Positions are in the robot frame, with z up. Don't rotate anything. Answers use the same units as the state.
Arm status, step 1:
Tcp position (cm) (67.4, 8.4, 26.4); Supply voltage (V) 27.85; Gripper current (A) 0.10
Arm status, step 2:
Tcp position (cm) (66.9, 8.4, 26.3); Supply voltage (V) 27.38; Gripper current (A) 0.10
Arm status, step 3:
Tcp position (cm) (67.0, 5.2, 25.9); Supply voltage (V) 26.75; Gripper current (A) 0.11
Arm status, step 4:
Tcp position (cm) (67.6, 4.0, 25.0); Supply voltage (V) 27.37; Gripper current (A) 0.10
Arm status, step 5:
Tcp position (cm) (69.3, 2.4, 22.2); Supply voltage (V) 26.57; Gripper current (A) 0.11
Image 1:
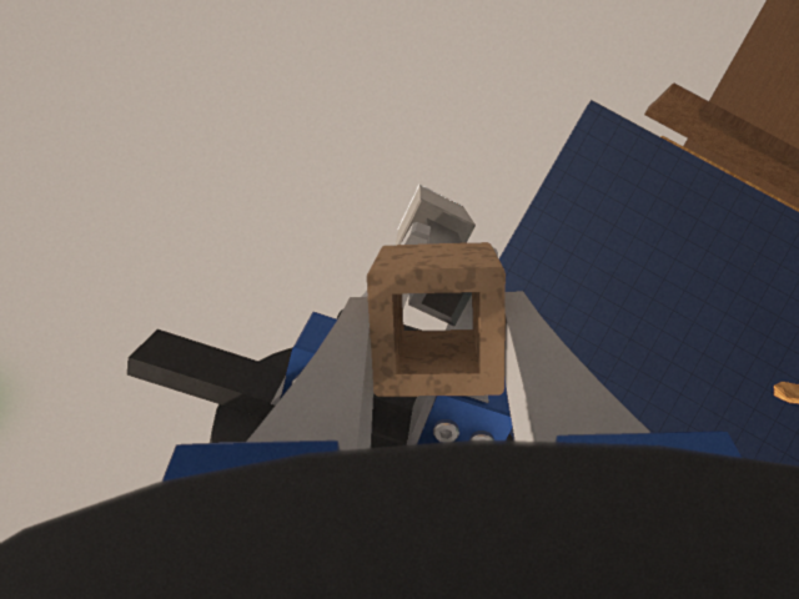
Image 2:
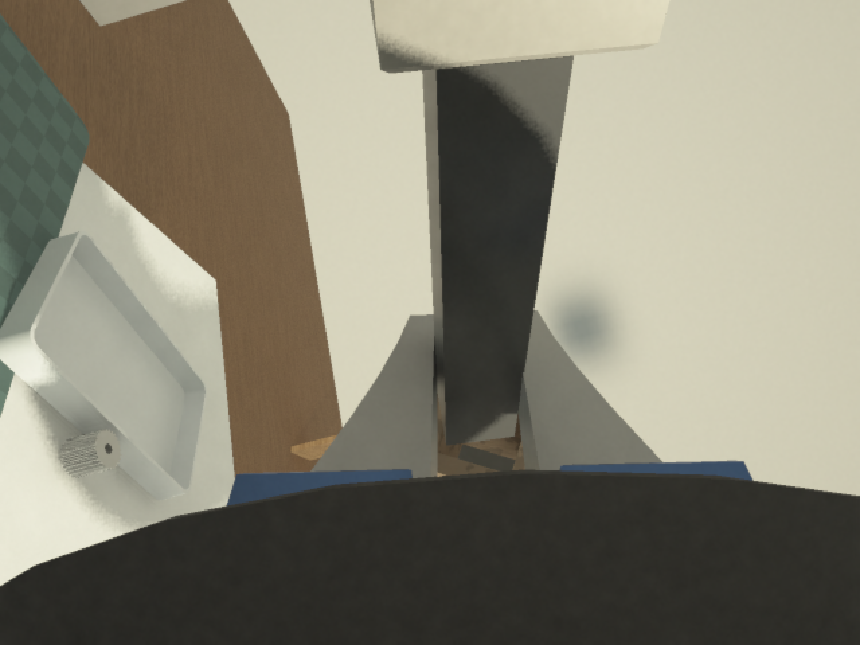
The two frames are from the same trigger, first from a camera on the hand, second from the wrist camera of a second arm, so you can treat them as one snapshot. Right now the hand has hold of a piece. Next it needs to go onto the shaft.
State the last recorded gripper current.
0.11 A

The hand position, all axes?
(69.3, 2.4, 22.2)

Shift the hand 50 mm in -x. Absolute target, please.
(64.3, 2.4, 22.2)
